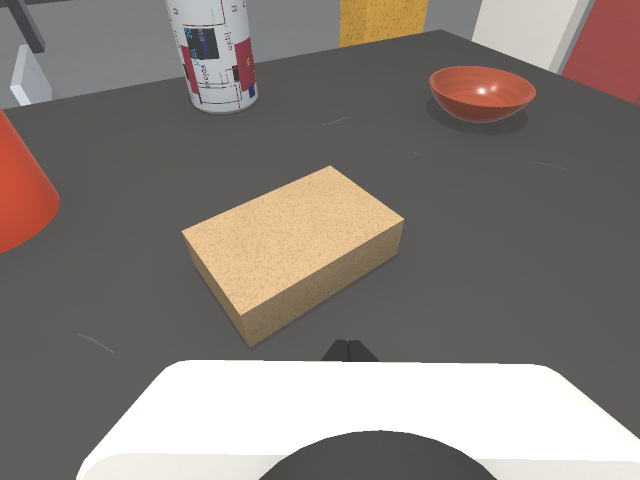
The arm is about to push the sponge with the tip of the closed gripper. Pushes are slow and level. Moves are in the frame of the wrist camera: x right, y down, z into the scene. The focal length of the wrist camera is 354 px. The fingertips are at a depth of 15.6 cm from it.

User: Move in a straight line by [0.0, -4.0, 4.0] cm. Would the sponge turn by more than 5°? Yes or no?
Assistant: Yes
